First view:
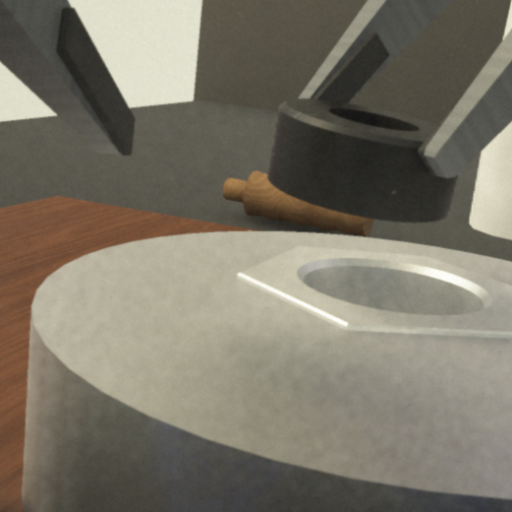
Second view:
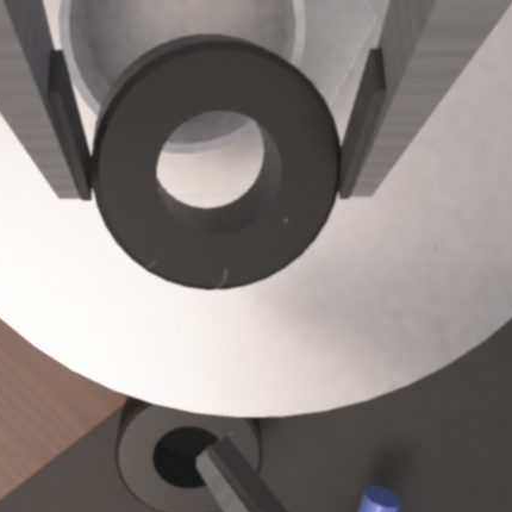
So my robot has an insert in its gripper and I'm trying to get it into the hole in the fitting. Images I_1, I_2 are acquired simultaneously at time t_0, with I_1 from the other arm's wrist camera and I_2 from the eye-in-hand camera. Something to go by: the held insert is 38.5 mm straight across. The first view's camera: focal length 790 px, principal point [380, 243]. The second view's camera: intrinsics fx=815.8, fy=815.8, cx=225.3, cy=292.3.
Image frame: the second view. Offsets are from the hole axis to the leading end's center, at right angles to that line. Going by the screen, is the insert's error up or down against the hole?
The error is down on the screen.

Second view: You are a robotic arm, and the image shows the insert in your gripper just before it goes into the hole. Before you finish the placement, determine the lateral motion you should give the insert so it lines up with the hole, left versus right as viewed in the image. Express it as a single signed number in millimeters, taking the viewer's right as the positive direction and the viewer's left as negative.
-4 mm

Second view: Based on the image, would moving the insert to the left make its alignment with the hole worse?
No

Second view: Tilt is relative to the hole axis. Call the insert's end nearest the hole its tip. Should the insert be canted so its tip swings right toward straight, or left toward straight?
Right

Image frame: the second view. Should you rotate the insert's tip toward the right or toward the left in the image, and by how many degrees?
Toward the right, 6°

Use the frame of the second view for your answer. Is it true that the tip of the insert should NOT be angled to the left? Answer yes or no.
yes
